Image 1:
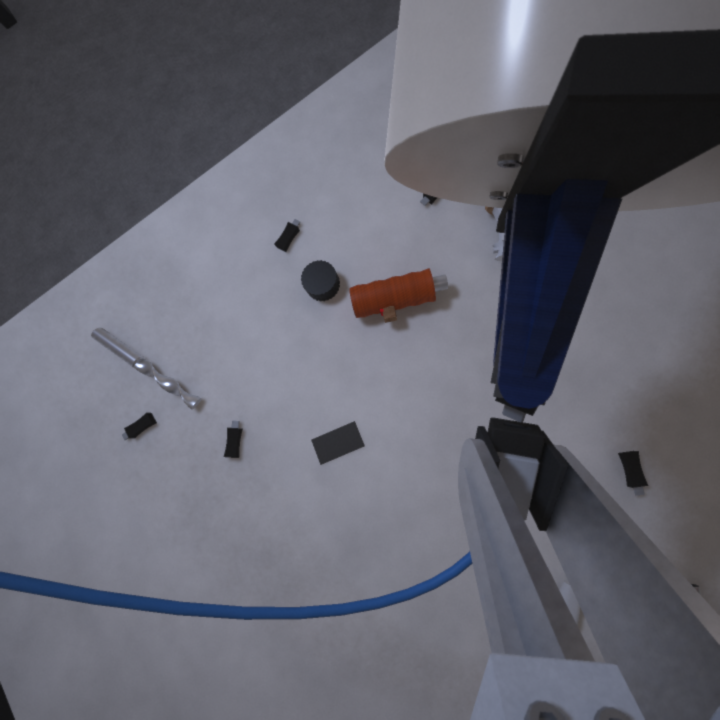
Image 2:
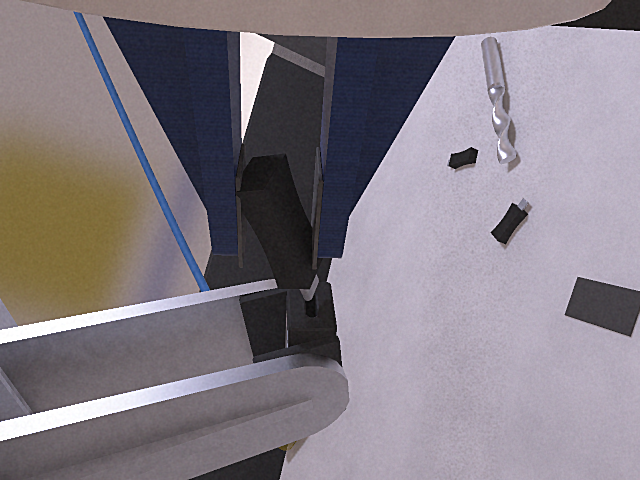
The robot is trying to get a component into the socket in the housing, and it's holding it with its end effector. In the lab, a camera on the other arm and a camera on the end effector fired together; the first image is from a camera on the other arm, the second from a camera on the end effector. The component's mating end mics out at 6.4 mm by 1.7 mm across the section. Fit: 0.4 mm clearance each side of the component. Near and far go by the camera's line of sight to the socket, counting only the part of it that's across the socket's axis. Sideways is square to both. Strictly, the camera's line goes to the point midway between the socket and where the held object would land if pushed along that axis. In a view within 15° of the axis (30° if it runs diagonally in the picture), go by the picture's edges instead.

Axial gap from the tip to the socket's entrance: 2.5 mm
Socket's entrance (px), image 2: (311, 303)
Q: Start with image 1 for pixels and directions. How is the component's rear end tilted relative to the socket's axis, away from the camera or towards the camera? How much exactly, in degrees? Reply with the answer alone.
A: Towards, 21°
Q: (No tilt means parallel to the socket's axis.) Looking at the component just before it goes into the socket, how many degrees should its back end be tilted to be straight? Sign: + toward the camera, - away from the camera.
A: -21°
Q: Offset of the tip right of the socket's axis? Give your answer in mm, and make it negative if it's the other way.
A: -1.6
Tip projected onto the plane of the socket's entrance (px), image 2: (311, 298)
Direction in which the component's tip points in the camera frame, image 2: [0.31, 0.74, 0.60]
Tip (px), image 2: (312, 290)
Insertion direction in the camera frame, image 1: [-0.09, 0.96, 0.25]
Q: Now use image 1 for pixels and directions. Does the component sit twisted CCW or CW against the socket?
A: It sits twisted 23° CW.
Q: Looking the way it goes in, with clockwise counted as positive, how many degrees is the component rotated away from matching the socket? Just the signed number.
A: +23
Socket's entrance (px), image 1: (516, 426)
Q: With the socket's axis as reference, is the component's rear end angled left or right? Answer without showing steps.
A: Right
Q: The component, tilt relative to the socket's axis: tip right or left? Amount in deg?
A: Left, 4°
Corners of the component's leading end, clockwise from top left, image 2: (313, 279), (320, 279), (310, 301), (303, 301)
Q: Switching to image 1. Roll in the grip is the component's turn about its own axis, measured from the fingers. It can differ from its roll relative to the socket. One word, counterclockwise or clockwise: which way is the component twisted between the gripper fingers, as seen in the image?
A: clockwise
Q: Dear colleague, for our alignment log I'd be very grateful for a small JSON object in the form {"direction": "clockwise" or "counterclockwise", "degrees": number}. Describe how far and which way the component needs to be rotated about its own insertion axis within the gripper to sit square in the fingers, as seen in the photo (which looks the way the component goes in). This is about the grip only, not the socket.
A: {"direction": "counterclockwise", "degrees": 20}
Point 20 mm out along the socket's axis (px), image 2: (317, 226)
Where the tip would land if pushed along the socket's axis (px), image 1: (511, 425)
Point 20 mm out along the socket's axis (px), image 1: (530, 361)
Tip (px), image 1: (512, 417)
